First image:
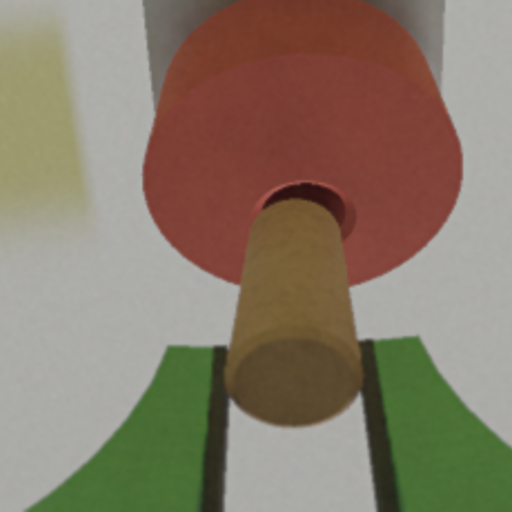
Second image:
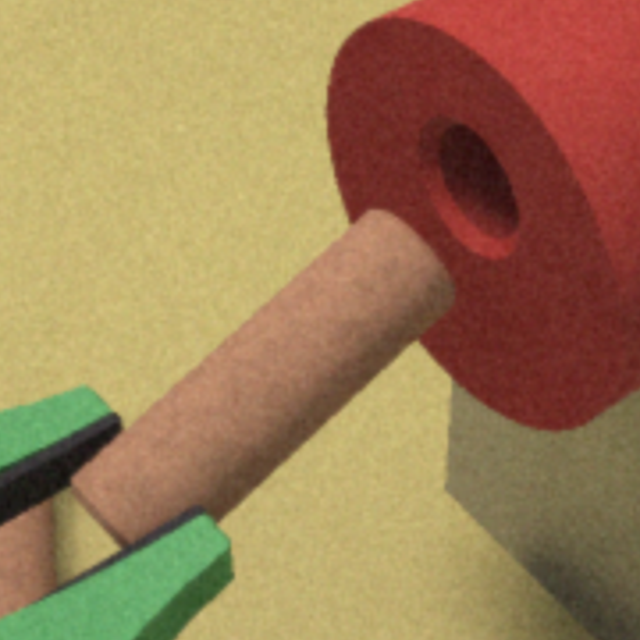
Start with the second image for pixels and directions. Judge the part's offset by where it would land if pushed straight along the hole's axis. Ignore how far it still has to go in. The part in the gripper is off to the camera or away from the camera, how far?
Away from the camera, 2.1 mm.
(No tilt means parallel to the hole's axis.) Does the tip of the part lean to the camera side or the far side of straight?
It leans to the camera side, by 15°.
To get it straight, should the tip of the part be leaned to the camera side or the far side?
Lean it 15° to the far side.
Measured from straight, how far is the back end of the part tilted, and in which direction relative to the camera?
15°, away from the camera
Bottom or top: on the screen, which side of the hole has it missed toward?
bottom
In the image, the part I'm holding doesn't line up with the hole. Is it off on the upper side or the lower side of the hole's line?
lower
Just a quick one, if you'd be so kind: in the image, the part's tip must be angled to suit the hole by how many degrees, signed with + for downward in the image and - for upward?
+13°
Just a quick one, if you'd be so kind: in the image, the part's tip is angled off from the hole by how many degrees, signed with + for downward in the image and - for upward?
-13°
